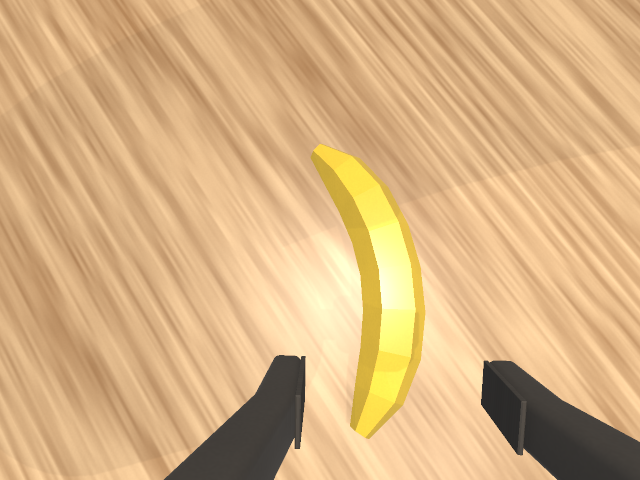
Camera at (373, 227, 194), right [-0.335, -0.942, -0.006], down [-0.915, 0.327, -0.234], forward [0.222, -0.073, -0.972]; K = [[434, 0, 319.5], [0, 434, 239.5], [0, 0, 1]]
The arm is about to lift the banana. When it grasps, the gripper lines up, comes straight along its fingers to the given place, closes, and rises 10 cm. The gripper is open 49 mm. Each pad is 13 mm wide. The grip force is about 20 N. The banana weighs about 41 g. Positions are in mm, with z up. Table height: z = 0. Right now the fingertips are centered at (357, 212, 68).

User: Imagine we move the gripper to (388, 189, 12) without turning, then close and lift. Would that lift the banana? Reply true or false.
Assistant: true

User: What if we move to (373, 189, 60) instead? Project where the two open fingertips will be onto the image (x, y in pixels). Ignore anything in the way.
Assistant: (361, 300) and (521, 303)

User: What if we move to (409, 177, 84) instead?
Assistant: (362, 151) and (541, 155)
